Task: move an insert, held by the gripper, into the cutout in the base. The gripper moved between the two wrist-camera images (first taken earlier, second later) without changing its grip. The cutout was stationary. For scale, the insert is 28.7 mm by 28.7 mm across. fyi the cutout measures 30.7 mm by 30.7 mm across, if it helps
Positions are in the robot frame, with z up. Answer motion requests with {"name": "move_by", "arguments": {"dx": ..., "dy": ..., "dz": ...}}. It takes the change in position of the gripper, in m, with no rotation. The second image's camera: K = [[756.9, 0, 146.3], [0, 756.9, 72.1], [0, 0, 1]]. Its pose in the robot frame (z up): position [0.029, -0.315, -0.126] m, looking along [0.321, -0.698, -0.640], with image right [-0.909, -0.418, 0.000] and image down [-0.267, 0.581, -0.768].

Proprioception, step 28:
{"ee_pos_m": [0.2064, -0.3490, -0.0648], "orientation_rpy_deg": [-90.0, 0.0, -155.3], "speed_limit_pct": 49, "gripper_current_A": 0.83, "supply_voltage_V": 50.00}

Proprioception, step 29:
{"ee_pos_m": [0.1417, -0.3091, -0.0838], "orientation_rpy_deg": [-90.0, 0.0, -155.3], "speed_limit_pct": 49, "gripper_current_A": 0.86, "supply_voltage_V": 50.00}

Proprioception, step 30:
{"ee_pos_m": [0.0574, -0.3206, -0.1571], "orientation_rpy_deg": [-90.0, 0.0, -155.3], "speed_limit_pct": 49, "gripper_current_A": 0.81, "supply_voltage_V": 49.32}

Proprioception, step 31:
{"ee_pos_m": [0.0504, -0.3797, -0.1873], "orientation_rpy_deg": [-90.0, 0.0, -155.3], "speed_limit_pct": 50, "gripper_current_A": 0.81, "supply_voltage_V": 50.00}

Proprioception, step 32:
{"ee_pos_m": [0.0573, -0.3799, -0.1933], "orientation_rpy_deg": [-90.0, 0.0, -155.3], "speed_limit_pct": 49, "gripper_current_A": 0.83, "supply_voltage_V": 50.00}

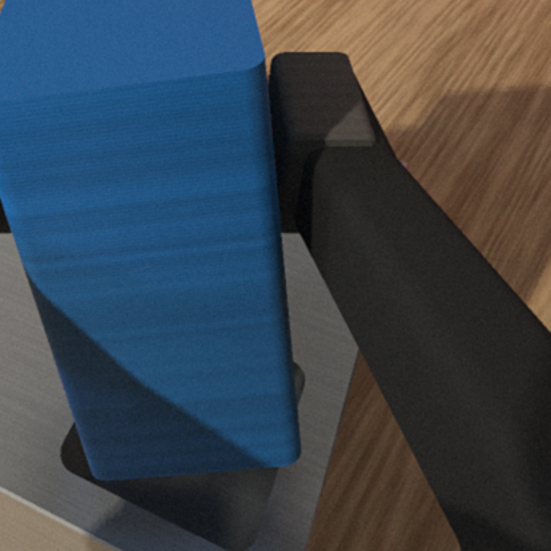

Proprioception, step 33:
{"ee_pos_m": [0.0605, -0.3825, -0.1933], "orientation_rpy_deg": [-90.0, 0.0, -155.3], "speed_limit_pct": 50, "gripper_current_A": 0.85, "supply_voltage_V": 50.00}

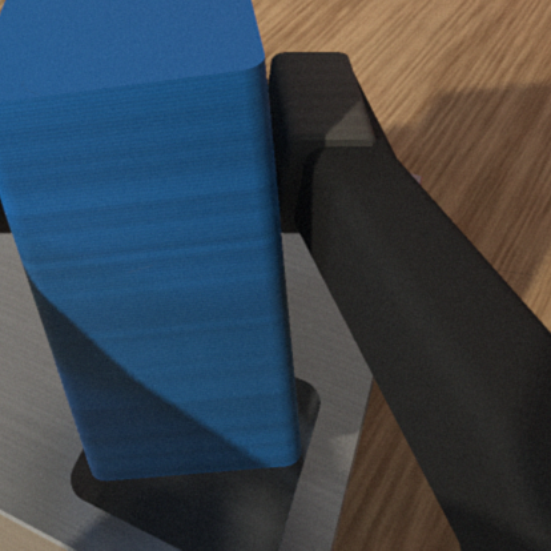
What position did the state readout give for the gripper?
[0.0605, -0.3825, -0.1933]
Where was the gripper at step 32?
[0.0573, -0.3799, -0.1933]
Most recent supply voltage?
50.00 V
